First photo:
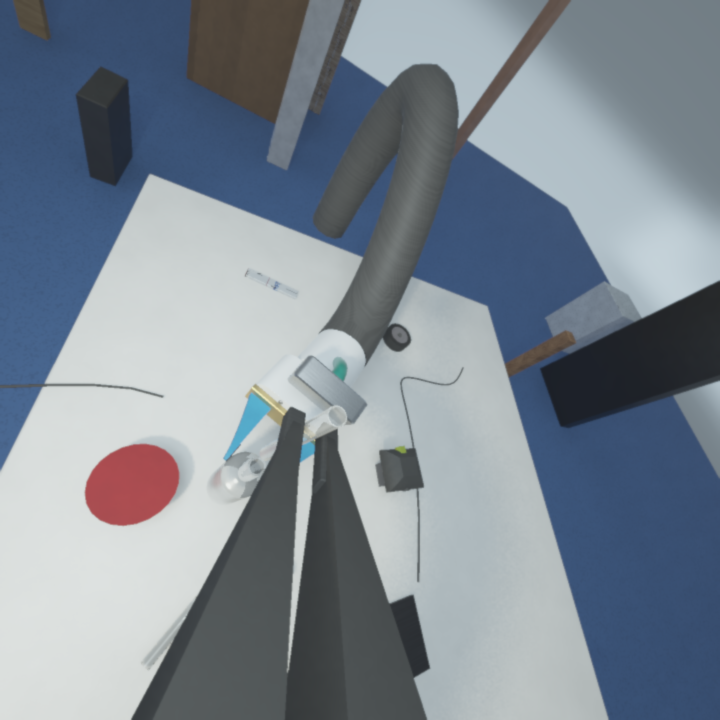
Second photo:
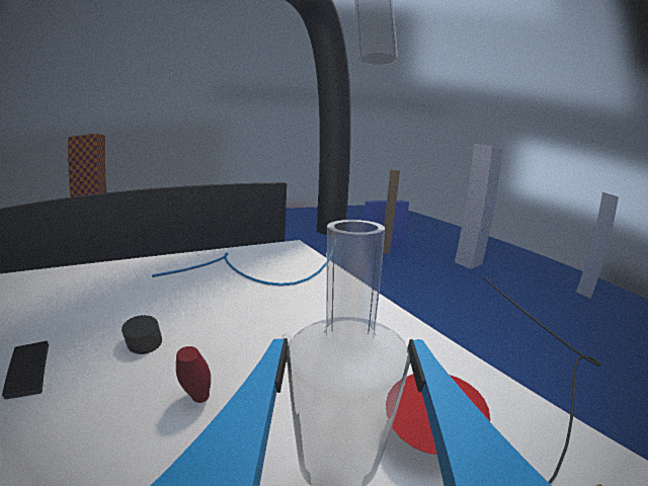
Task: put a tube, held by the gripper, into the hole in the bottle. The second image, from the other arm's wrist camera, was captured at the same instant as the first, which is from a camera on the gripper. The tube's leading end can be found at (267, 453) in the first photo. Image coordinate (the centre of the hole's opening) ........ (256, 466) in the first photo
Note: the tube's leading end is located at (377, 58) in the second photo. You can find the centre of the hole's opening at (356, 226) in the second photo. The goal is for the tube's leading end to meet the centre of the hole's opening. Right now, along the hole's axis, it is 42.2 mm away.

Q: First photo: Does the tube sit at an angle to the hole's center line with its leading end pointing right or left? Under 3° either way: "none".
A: none
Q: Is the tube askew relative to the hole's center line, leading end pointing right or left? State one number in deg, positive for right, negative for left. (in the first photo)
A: -1
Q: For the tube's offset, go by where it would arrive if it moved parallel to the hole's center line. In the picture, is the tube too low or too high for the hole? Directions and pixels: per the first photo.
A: It's too high in the picture.
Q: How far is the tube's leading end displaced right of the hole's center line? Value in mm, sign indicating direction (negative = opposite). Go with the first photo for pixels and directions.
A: -5.1
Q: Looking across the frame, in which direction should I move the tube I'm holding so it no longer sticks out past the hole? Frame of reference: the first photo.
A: To the right.
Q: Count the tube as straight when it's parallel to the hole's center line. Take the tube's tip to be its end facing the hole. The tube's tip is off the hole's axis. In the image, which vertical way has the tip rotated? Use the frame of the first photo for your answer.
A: Up
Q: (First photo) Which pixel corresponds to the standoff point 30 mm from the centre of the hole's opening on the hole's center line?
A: (268, 459)
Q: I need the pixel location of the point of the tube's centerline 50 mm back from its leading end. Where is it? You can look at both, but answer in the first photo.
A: (296, 438)
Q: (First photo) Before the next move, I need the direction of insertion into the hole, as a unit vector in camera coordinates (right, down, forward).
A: [-0.51, 0.41, 0.75]
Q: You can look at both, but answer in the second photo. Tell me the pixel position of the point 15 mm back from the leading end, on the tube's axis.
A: (374, 9)
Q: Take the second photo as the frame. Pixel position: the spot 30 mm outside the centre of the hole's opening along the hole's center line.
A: (359, 101)
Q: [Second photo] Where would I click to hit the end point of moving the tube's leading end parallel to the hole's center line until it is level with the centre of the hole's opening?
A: (374, 225)
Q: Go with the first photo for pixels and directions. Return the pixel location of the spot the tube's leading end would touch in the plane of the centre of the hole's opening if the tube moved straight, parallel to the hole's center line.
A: (250, 464)
